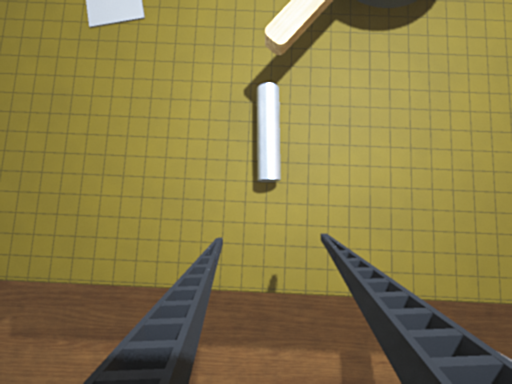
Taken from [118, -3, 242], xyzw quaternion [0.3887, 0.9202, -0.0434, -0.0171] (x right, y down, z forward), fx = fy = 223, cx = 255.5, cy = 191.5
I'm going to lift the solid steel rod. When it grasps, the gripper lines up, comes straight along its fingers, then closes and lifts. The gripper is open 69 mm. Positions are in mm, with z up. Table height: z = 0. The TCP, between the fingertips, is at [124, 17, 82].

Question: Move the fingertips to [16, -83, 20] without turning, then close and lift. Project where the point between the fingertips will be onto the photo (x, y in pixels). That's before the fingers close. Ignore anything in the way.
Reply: [269, 88]

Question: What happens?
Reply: It slips out of the fingers as they lift.
